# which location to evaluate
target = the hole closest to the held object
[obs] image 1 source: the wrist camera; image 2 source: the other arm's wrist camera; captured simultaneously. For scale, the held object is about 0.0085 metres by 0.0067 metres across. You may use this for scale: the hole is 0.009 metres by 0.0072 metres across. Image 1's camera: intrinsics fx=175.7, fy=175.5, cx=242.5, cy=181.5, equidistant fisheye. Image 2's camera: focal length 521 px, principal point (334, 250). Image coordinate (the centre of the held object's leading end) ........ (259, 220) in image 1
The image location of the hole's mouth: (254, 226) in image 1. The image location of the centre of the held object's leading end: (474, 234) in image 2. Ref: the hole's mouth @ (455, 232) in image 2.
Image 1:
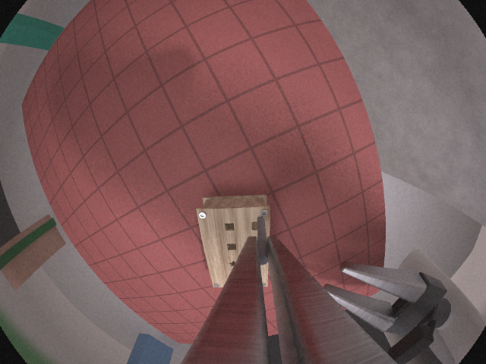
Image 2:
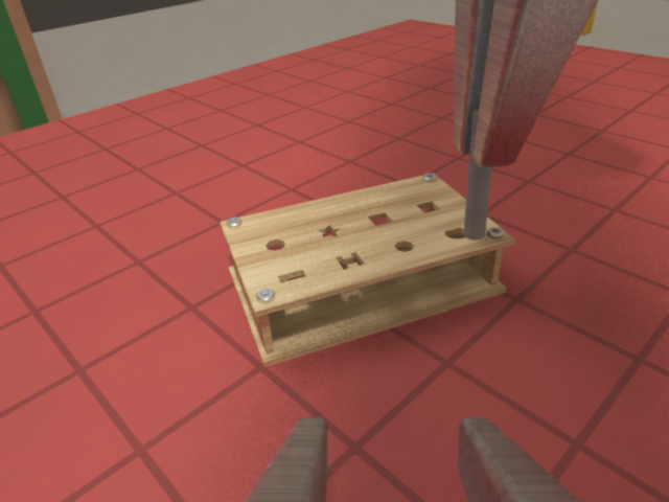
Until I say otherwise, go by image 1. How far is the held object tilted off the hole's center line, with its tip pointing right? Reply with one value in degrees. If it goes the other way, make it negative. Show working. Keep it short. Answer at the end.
Tip at (259, 220)
50 mm back along its center line: (261, 259)
If it were straight, that would be at (265, 259)
The difference has a component of 3.5 px left
At about 1.59 px/mm, that's 3.5 / 1.59 = 2.2 mm
Its rear end leans asin(2.2 / 50) = 3° that way, so its tip points right
So: 3

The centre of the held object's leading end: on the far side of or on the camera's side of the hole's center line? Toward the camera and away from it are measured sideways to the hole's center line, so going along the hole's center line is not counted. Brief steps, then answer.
Image 1: tip at (259, 220), hole at (254, 226)
Image 2: tip at (474, 234), hole at (455, 232)
Let g be the gap along the axis, d the offset away from image 1's camera, and s the offset to the right in image 1
s ≈ 5.0 mm
In image 1 it looks -4.4 mm out along the axis: 0.53 g + 0.85 d - 0.03 s = -4.4
In image 2 it looks -0.1 mm out along the axis: 0.84 g - 0.34 d - 0.42 s = -0.1
Solving: g = 0.3 mm, d = -5.2 mm
So: Camera's side

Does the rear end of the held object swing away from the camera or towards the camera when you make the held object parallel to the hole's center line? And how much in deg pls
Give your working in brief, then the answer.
If it were straight, the held object would be seen about 30° from end-on
It's seen about 31° from end-on
Its rear end leans 31 - 30 = 1° away from the camera, so its tip points towards the camera
So: Towards, 1°

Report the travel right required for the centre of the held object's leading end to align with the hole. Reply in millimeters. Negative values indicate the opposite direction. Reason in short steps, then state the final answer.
Tip at (259, 220), hole at (254, 226)
Gap along the axis ≈ 0.3 mm
Pushed straight in, it lands at (259, 220)
Its miss has a component of 5.7 px right
Scale that way ≈ 1.14 px/mm
Offset = 5.7 / 1.14 = 5.0 mm
So: -5.0

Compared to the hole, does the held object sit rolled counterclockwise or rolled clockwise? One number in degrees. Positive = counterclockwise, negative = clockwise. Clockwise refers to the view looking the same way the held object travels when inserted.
-2
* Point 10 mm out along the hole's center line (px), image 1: (255, 232)
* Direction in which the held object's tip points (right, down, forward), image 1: [0.06, -0.31, 0.95]
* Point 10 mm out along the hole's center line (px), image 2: (458, 211)
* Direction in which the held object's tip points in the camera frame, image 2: [0.07, 0.84, 0.54]
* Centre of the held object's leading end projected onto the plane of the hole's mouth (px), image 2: (474, 235)
